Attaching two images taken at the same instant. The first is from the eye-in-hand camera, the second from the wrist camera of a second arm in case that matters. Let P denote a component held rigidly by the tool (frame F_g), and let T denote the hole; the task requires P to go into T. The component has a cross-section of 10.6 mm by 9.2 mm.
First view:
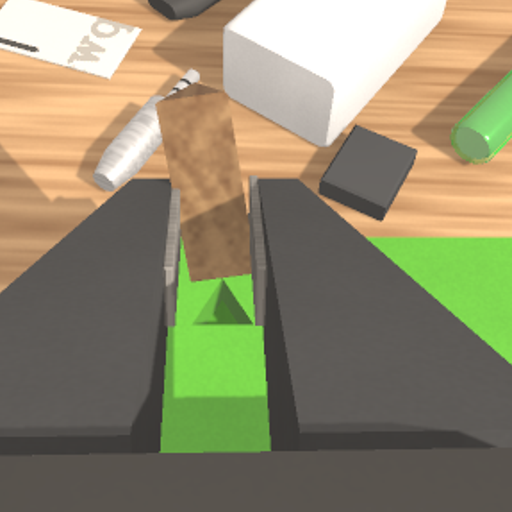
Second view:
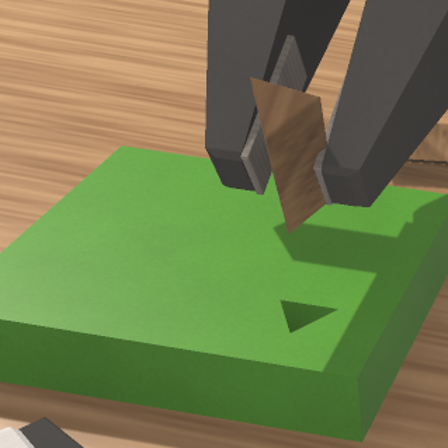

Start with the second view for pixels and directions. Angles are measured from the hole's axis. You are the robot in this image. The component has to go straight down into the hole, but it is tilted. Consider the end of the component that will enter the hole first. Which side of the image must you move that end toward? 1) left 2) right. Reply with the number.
1
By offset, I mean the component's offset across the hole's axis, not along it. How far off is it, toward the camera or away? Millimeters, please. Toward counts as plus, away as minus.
-3.7 mm
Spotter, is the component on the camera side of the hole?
No
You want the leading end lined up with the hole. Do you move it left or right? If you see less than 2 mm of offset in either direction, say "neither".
neither
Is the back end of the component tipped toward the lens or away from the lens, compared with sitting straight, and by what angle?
Toward the lens, 32°
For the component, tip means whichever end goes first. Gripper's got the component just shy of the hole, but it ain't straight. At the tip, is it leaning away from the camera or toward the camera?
Away
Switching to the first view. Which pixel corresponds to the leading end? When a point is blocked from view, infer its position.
[224, 269]
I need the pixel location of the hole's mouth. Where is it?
[222, 308]
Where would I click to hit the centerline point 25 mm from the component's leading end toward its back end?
[197, 121]
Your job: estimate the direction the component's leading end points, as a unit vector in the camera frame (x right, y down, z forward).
[0.15, 0.92, 0.36]
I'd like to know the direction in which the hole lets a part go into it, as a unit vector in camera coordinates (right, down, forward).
[-0.03, 0.61, 0.79]
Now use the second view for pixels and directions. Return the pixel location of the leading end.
[299, 204]
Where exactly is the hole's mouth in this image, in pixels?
[303, 313]
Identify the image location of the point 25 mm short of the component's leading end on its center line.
[282, 121]
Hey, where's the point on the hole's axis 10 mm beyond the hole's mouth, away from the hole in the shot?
[297, 265]
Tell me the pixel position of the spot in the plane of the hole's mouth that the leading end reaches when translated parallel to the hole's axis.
[309, 302]
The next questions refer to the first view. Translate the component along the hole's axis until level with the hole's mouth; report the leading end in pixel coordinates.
[223, 328]
